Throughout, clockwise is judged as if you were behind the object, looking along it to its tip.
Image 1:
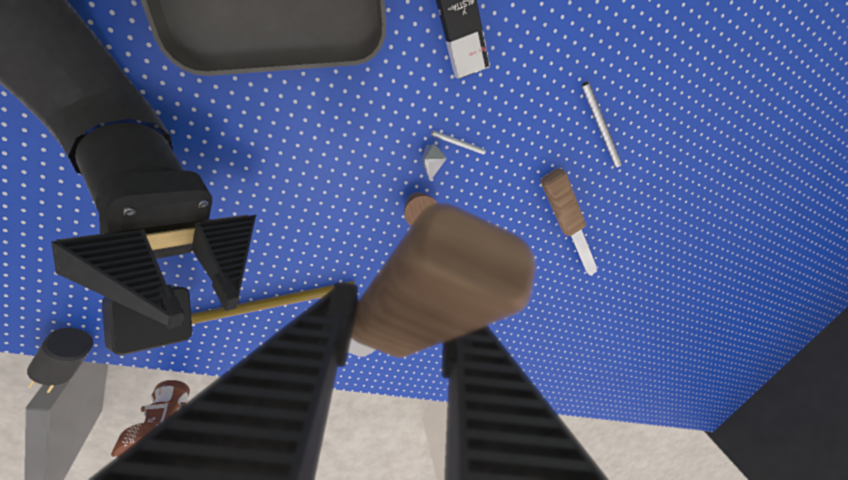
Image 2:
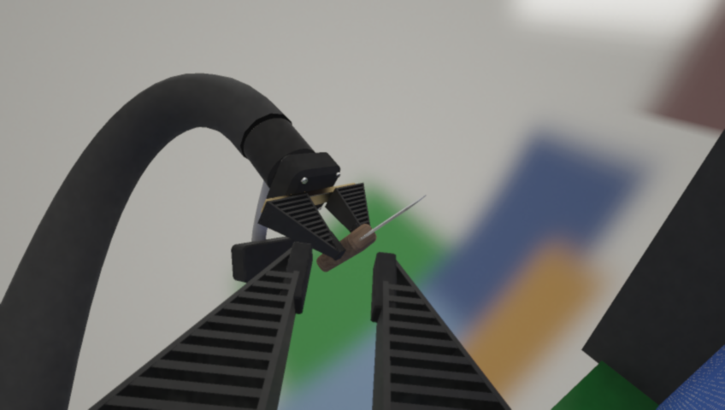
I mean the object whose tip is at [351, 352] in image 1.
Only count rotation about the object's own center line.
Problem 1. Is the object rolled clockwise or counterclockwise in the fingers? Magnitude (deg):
12° clockwise
